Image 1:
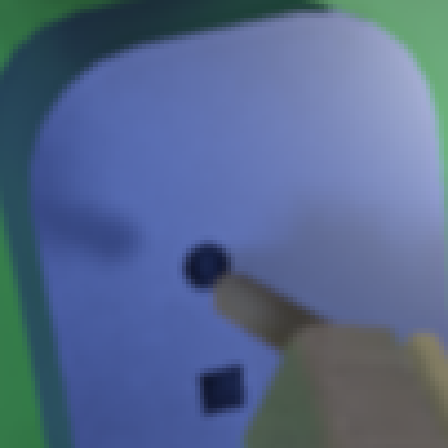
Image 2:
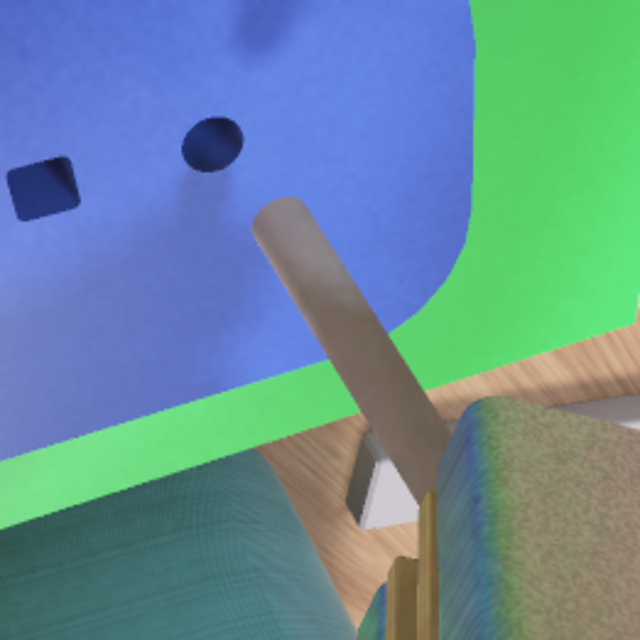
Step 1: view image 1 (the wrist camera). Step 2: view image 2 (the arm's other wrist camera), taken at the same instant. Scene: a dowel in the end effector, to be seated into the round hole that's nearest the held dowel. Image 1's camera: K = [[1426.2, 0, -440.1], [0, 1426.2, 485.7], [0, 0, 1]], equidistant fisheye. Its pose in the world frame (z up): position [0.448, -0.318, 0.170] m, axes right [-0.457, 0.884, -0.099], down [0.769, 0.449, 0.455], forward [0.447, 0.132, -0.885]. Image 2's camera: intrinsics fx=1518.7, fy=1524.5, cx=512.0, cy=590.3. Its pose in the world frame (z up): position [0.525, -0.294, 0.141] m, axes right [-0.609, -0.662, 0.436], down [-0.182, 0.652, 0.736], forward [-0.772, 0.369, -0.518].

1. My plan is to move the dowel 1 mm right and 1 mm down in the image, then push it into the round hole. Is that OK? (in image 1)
Not yet. Tilt the dowel's rear end 6° left and 6° down in the image, pivoting on its leading end. Then make that move, and guide it straight in.
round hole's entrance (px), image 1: [206, 266]
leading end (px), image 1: [234, 296]
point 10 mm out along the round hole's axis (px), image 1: [243, 304]
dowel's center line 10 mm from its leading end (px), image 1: [288, 328]
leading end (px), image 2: [279, 220]
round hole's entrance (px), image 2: [213, 144]
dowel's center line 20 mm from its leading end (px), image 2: [413, 435]
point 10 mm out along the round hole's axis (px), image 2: [261, 229]
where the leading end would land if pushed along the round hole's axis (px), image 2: [227, 131]
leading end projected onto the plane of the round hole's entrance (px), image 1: [196, 256]

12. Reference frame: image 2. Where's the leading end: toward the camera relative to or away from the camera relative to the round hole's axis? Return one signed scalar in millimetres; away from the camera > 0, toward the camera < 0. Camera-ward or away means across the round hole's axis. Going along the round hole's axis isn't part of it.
0

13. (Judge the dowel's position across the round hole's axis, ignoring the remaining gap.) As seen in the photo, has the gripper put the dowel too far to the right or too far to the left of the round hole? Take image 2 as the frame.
It has put it too far to the right.
